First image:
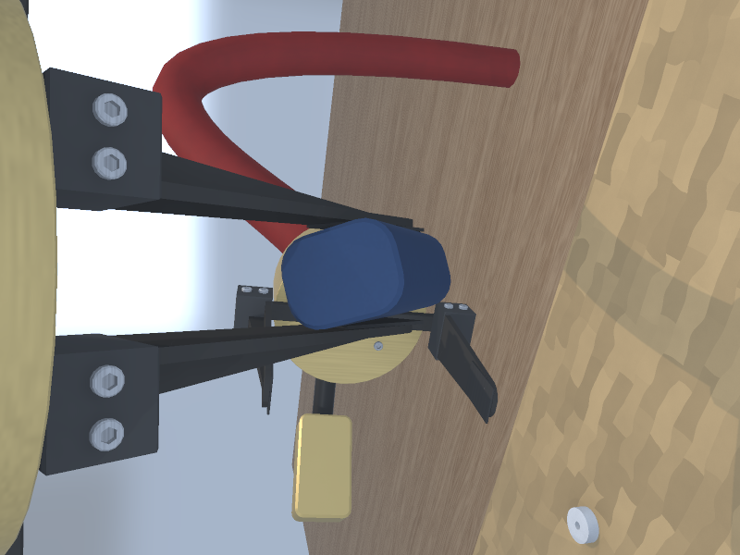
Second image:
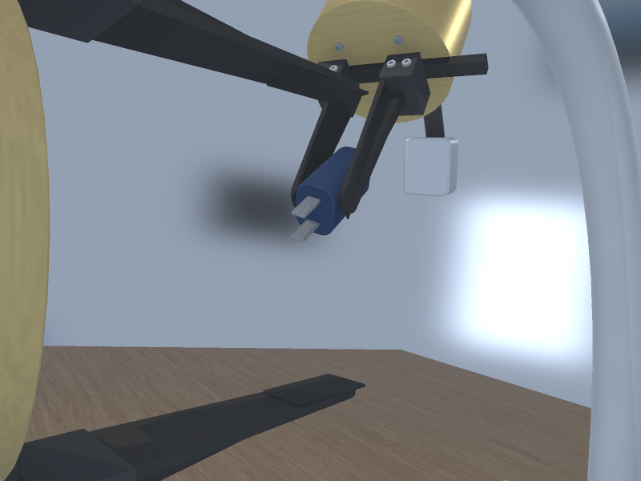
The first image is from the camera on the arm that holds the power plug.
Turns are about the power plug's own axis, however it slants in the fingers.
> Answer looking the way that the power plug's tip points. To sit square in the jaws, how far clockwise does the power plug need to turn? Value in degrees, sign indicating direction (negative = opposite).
15

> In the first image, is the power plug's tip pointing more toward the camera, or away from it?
Away
